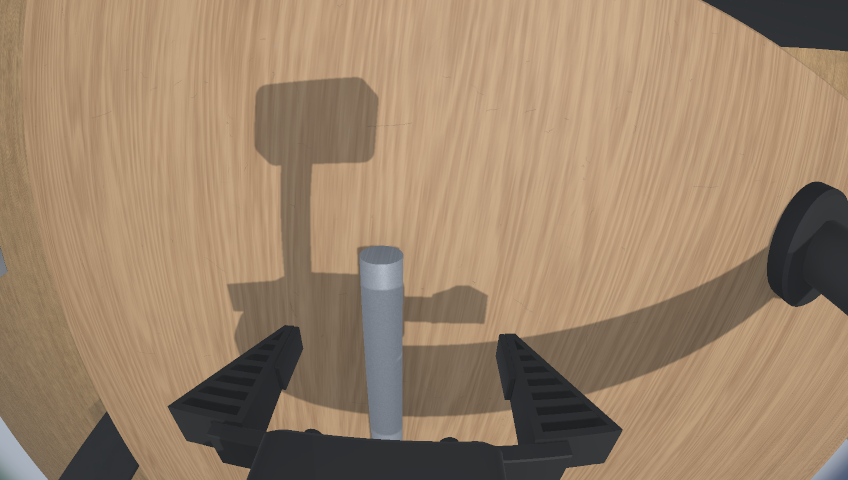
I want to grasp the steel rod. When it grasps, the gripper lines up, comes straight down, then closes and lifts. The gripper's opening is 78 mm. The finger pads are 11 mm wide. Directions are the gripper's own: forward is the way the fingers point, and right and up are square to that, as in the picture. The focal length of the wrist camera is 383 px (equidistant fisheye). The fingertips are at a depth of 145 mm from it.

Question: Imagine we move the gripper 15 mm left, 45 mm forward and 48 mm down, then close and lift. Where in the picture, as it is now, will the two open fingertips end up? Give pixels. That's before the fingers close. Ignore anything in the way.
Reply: [311, 354] and [448, 361]

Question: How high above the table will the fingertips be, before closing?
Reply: 6 mm

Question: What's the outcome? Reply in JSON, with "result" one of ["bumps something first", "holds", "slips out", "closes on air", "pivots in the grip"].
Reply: {"result": "holds"}

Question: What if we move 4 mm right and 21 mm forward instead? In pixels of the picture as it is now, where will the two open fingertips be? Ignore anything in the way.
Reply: [323, 309] and [498, 314]

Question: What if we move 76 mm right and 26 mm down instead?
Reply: [484, 390] and [640, 380]

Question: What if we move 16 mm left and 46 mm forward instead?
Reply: [297, 280] and [450, 285]
